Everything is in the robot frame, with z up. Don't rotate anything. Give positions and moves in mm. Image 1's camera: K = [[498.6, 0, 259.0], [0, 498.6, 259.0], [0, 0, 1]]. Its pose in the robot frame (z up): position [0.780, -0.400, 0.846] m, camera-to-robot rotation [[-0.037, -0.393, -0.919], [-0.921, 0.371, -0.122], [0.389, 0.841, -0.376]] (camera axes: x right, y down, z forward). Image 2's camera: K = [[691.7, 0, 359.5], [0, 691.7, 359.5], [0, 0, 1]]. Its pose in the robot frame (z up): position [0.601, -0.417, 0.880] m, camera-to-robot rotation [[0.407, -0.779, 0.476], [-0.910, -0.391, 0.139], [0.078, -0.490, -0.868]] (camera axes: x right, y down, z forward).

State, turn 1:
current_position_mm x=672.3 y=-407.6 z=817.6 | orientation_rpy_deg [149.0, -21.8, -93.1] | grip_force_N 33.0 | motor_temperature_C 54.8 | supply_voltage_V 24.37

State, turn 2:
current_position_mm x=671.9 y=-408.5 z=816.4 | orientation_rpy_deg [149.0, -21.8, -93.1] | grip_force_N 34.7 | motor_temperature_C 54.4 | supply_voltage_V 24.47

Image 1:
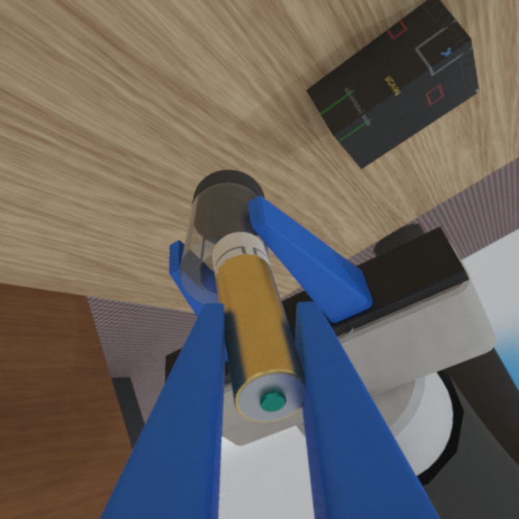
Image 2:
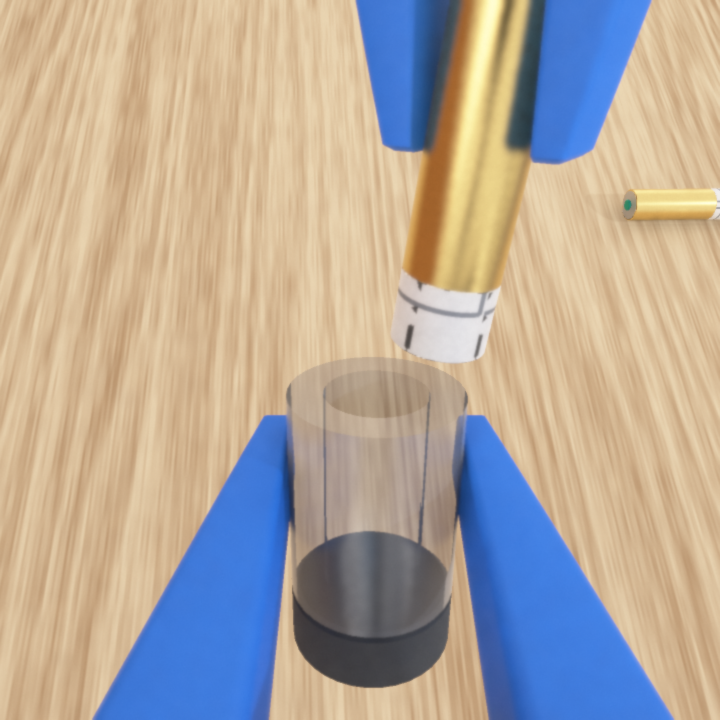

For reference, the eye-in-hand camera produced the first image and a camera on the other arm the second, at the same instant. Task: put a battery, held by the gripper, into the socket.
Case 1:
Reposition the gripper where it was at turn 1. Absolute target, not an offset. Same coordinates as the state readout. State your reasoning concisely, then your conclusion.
Now at x=671.9 y=-408.5 z=816.4
Move by x=0.4 y=0.9 z=1.2
x: 671.9 + 0.4 = 672.3
y: -408.5 + 0.9 = -407.6
z: 816.4 + 1.2 = 817.6
Final answer: x=672.3 y=-407.6 z=817.6
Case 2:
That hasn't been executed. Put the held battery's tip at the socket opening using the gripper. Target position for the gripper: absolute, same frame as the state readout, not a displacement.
x=660.5 y=-403.6 z=815.8
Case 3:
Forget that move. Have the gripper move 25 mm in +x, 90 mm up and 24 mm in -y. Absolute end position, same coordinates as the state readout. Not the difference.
x=696.9 y=-432.5 z=906.4
